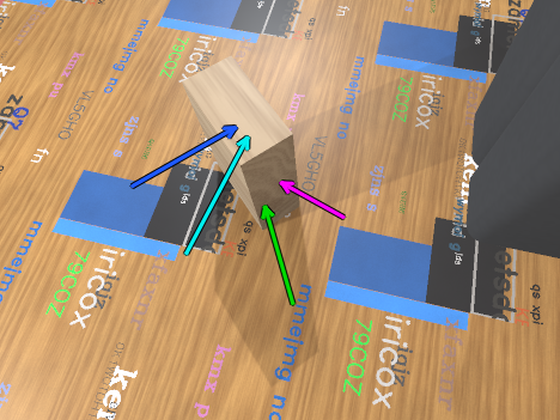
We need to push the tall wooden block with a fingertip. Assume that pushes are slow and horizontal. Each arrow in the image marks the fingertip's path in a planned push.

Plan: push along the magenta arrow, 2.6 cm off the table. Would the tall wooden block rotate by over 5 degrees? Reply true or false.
false
